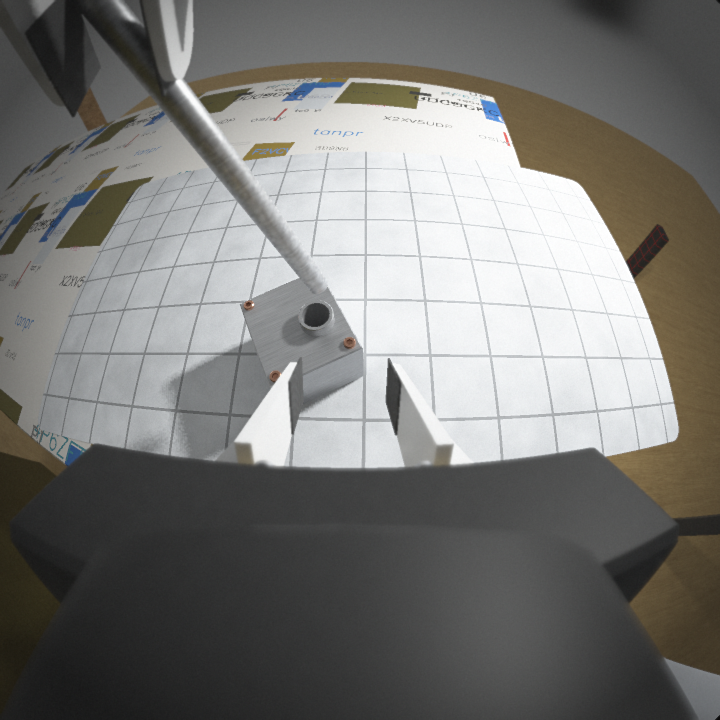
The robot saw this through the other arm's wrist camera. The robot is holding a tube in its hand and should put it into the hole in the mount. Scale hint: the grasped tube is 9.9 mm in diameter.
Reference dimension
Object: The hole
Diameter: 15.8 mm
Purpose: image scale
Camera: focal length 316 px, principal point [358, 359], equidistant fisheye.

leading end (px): [318, 285]
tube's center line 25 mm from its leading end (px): [296, 255]
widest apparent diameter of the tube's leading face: 20 px
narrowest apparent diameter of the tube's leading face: 15 px
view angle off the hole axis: 33°
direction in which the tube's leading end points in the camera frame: [0.29, 0.33, 0.90]
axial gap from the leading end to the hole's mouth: 24 mm
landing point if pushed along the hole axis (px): [324, 311]
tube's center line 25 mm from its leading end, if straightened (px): [311, 251]
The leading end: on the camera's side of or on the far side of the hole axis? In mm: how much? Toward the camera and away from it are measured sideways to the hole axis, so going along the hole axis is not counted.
1 mm to the far side
